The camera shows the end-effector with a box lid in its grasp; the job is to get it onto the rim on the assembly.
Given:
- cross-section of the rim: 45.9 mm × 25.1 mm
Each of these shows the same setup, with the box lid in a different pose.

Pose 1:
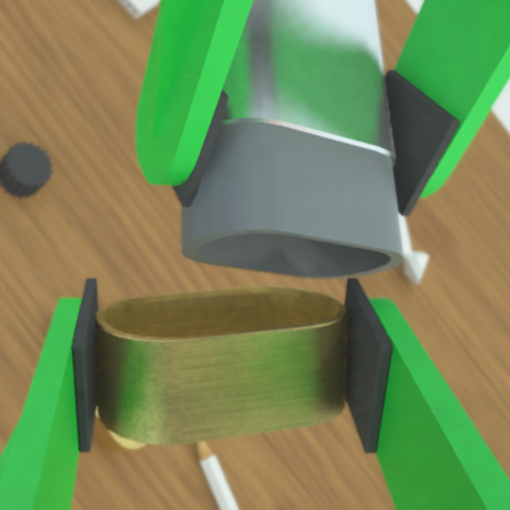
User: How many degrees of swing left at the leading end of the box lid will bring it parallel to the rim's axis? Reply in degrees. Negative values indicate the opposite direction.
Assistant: 3.1
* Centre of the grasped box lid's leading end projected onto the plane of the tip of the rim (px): [220, 264]
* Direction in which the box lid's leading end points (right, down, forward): [-0.01, -0.99, -0.13]

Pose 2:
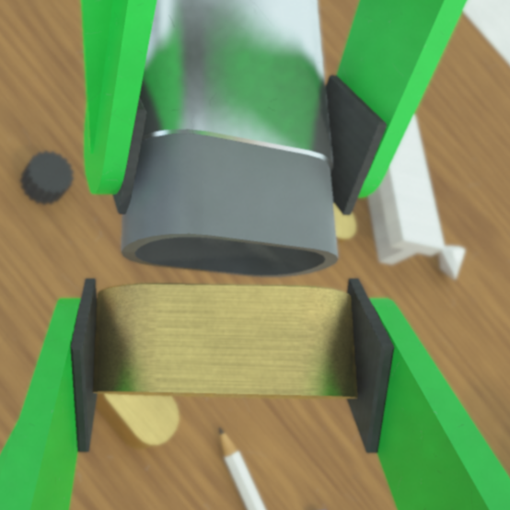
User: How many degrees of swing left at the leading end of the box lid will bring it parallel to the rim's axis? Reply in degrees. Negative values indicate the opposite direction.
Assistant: 1.3
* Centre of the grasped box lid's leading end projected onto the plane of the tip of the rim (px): [220, 257]
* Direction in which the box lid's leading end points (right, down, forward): [0.02, -0.95, 0.31]

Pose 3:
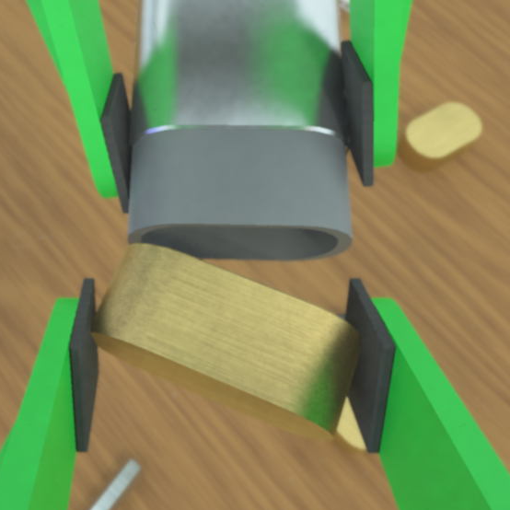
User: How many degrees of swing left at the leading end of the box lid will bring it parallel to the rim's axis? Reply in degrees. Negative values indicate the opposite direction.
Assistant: 20.3
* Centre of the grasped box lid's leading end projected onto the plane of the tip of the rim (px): [238, 243]
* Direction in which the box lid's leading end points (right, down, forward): [0.39, -0.85, 0.36]

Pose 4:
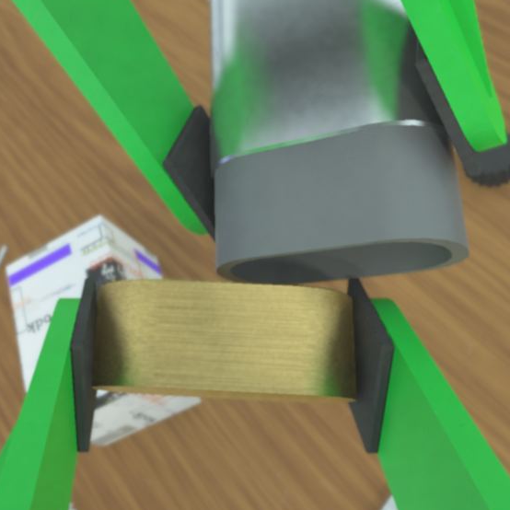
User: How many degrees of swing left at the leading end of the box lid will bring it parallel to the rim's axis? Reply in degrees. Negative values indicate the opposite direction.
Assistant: 2.1
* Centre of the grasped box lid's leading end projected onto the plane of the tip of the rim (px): [222, 277]
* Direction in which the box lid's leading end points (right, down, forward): [0.05, -0.94, 0.33]

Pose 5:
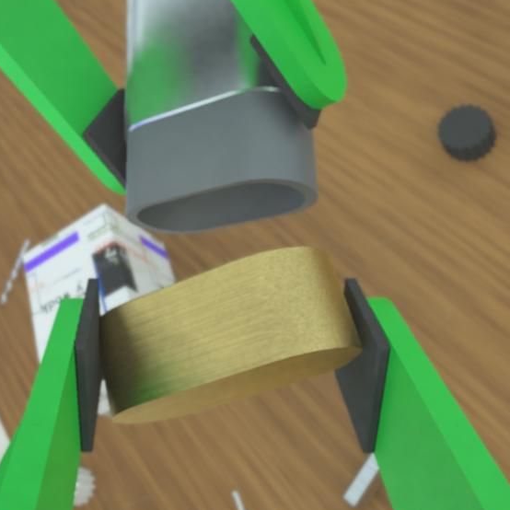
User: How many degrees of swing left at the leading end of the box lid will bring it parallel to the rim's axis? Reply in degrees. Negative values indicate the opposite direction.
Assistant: -13.1
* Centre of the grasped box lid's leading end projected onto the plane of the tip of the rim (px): [207, 192]
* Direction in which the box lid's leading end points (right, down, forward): [-0.22, -0.87, 0.44]
